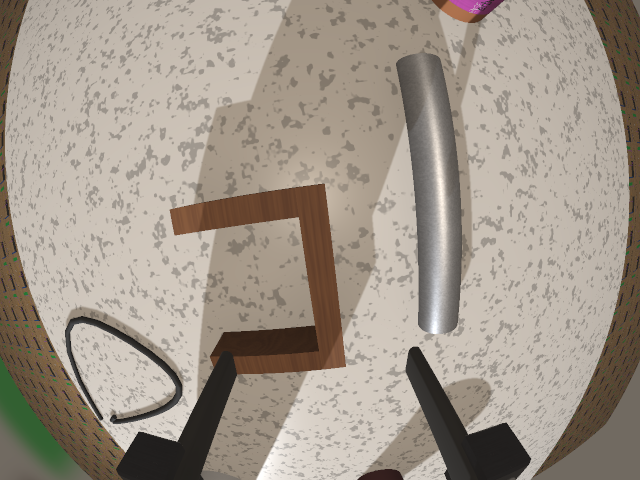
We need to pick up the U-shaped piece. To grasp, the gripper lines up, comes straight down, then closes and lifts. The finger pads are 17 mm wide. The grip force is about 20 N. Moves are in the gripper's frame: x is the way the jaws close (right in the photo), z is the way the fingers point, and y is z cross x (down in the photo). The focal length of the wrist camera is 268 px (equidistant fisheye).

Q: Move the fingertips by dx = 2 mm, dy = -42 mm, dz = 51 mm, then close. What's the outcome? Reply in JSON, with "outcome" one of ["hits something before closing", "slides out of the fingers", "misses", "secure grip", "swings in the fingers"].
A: {"outcome": "secure grip"}
